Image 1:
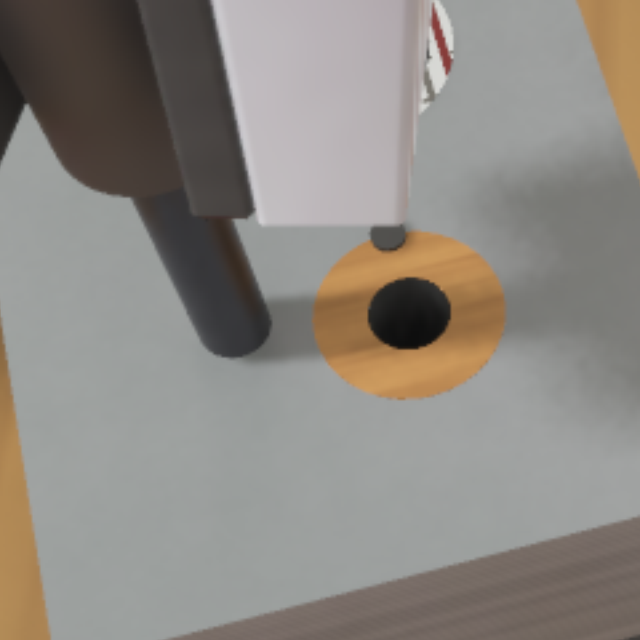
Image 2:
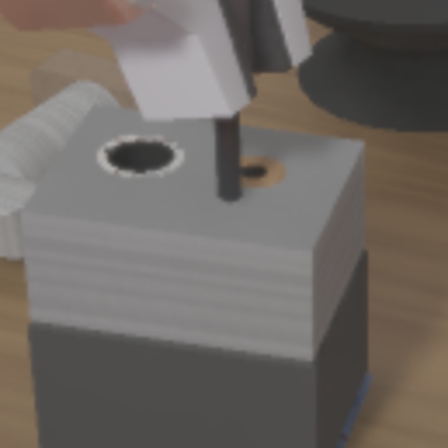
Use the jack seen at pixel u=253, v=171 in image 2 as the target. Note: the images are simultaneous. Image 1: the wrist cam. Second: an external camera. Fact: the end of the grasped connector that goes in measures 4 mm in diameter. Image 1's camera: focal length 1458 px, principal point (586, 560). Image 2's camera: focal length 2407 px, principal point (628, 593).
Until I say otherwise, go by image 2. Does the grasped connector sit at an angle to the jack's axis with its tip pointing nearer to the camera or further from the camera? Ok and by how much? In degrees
0°
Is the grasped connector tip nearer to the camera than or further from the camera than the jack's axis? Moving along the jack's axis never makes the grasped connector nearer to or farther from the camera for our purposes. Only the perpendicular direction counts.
nearer
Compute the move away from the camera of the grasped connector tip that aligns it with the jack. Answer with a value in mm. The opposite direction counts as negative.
+9
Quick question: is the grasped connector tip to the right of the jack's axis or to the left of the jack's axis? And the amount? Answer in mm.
4 mm left
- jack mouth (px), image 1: (409, 313)
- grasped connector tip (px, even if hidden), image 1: (237, 331)
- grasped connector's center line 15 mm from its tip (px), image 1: (162, 161)
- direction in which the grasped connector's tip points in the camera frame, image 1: [0.00, 0.36, 0.93]
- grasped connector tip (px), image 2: (229, 198)
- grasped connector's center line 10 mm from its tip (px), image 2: (227, 142)
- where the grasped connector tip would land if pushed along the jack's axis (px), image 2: (229, 198)
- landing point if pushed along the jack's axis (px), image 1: (237, 332)
